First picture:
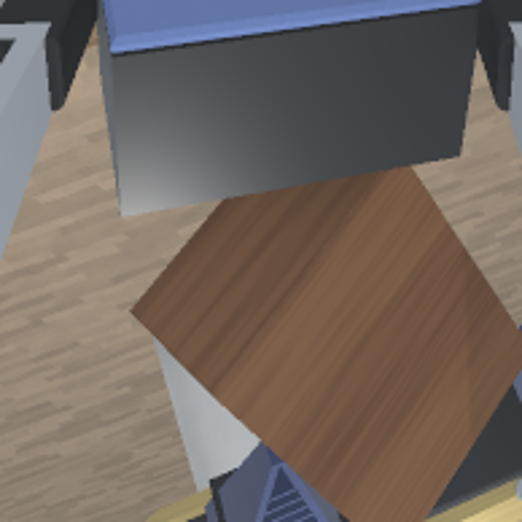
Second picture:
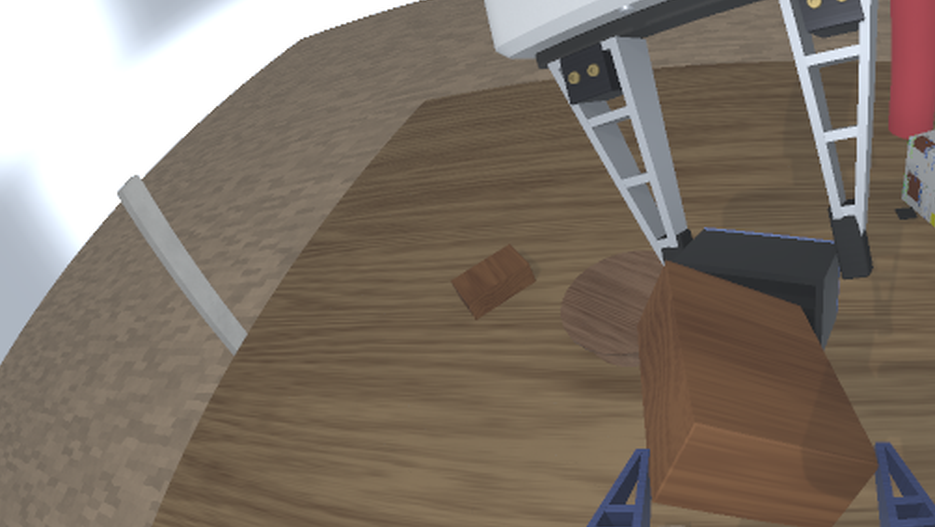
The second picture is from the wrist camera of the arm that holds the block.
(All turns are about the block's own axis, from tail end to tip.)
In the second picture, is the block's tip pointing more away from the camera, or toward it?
away

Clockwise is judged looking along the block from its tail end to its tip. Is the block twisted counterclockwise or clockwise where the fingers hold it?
clockwise

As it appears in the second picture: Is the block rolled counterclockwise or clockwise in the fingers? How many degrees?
28.2° clockwise
